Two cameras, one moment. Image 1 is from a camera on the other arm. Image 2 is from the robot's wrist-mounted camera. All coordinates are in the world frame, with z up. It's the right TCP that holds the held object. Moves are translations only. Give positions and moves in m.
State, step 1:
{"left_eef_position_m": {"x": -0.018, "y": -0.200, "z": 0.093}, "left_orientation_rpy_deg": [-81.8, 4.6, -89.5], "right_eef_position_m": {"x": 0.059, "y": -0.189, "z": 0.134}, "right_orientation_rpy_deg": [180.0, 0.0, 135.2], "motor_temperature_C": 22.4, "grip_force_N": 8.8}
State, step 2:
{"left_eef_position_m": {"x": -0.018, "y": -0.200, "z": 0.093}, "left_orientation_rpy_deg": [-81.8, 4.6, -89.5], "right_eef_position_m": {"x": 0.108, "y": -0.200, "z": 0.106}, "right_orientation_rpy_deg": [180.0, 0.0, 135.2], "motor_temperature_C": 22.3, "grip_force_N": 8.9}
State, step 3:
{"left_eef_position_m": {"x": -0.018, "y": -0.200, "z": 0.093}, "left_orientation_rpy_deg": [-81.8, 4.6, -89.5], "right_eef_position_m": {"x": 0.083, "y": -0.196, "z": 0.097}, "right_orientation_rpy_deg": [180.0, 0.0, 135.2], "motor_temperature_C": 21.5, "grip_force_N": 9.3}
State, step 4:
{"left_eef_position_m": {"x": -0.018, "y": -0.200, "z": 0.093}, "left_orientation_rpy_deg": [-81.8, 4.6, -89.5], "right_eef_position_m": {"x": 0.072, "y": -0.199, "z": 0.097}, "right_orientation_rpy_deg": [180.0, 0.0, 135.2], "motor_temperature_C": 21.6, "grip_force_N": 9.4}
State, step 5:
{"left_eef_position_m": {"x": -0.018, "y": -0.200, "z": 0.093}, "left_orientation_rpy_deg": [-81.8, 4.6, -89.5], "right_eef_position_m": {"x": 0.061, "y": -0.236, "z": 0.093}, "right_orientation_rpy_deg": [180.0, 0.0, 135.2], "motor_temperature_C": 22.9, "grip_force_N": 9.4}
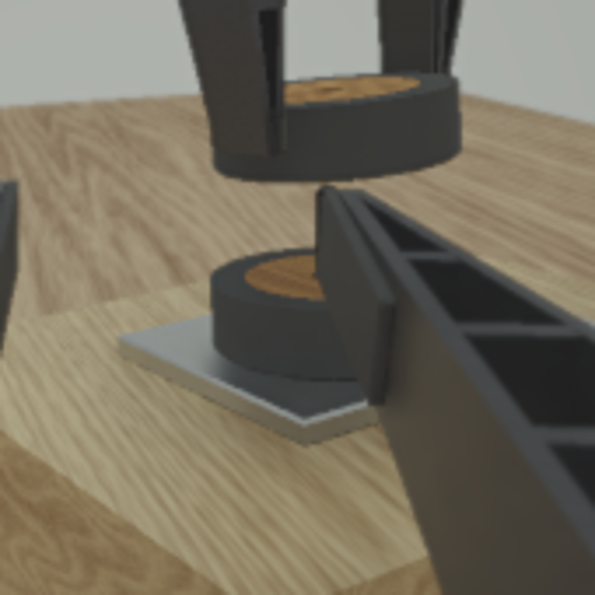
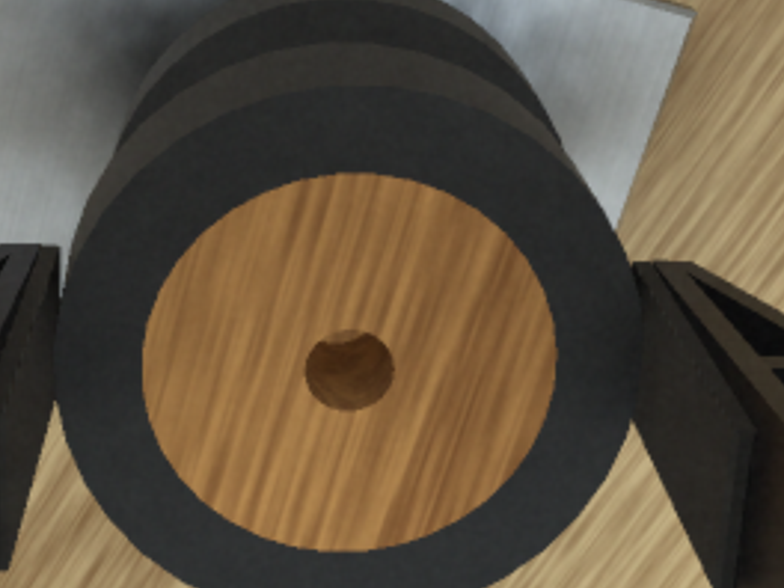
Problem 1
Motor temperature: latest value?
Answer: 22.9 C
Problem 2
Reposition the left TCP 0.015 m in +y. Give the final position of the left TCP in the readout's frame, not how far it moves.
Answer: {"x": -0.018, "y": -0.185, "z": 0.093}
